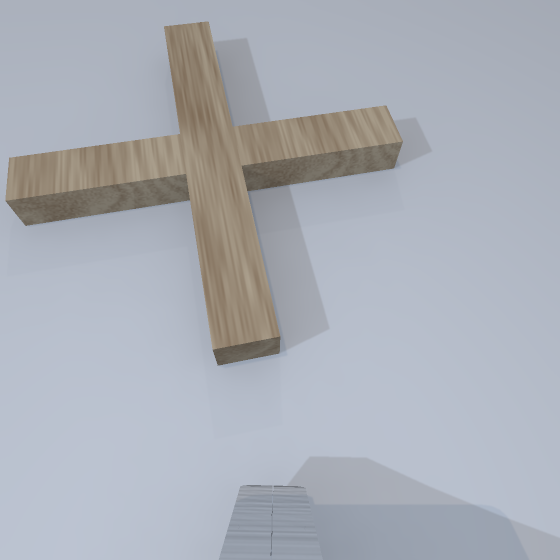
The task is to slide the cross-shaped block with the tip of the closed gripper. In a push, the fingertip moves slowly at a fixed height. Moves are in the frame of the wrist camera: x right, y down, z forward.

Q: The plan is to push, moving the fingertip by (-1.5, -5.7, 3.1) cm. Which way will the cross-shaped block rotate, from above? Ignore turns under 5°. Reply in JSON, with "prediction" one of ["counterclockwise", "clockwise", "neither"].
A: {"prediction": "neither"}
